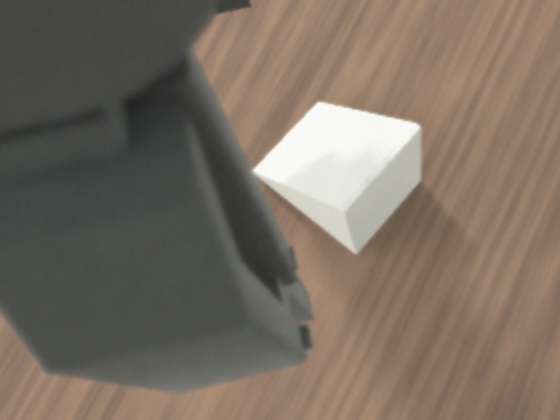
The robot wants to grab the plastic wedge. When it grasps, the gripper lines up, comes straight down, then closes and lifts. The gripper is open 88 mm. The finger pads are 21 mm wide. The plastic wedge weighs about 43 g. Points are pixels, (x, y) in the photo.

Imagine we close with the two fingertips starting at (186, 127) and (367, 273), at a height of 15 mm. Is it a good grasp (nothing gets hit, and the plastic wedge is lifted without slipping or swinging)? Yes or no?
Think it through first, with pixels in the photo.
Way in: clear.
The fingers overlap it by 30 mm from their tips.
They meet a corner or a slope.
That's too steep for friction to hold.
Answer: No
